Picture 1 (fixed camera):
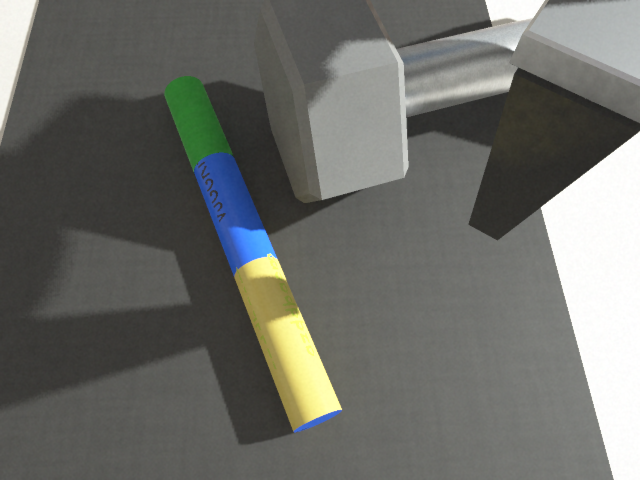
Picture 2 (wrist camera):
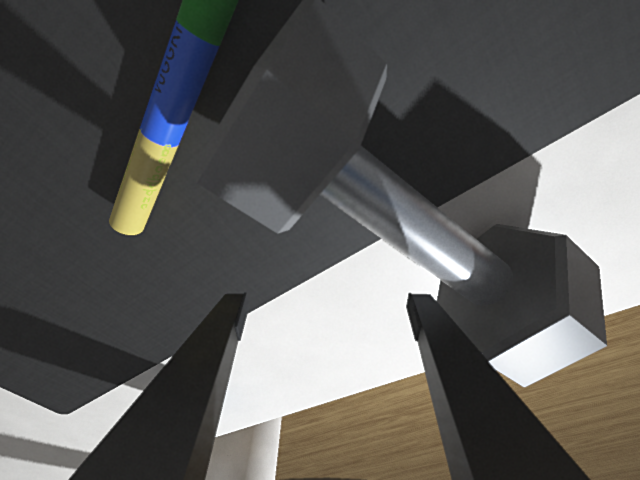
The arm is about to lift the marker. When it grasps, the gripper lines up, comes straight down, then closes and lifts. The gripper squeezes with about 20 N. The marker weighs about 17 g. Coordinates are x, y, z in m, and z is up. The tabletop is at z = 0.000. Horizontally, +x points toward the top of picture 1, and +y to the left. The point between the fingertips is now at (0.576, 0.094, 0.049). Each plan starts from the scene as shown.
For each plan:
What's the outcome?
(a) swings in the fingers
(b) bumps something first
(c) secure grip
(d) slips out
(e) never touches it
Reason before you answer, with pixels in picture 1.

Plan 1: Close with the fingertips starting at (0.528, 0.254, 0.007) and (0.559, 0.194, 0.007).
Open fingertips: (33, 319) and (226, 236)
Their height above the table: 0.007 m
Way in: a finger hits the marker at (241, 228).
Answer: b

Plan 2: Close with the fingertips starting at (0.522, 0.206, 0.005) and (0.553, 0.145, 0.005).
Open fingertips: (181, 341) and (362, 257)
Their height above the table: 0.005 m
Way in: clear.
The fingers overlap it by 0.011 m from their tips.
Width at the pads: 0.015 m
Once gripped, the pads press on it head-on.
Weight: about 17 g
Center of mass: (240, 230), 0.027 m horizontally from the middle of where it's gripped
The pads can hold that.
Answer: c
